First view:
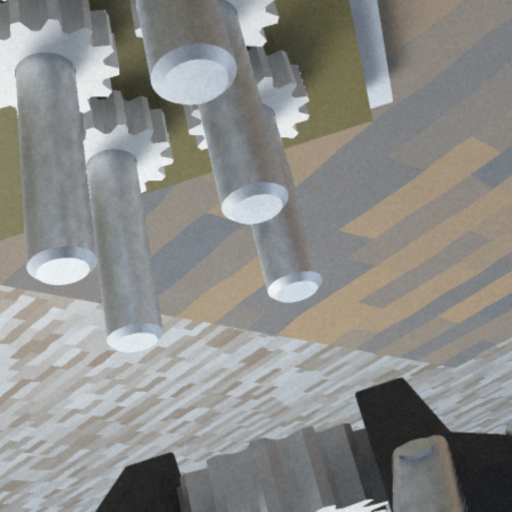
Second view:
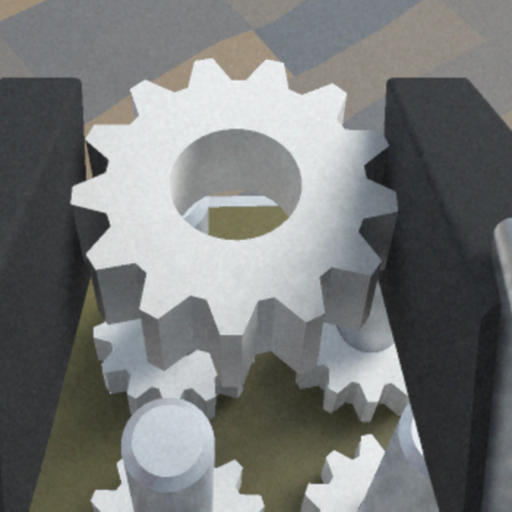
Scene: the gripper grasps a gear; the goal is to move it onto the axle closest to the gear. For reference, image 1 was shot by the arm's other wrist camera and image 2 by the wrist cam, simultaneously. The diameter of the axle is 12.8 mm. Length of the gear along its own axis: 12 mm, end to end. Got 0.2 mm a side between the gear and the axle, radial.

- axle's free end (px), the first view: [257, 209]
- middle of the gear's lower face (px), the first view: [273, 461]
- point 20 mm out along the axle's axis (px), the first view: [281, 305]
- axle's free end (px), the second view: [167, 440]
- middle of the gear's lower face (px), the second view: [235, 241]
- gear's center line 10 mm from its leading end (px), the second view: [235, 190]
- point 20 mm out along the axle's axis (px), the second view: [162, 387]
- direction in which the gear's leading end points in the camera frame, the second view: [0.00, 0.63, 0.77]
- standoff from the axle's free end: 42.8 mm
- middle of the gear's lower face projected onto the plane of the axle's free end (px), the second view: [228, 384]
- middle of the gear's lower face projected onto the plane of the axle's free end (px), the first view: [224, 241]
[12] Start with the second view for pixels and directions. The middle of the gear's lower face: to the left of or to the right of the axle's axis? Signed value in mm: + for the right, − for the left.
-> 8.5
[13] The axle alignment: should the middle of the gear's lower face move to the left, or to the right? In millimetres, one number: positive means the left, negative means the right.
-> 8.5
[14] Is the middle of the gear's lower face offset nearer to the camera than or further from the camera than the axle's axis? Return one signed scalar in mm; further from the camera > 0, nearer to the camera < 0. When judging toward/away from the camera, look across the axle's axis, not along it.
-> 7.4
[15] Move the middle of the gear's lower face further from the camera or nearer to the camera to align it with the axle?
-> nearer
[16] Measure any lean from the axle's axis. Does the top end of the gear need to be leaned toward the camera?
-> Yes
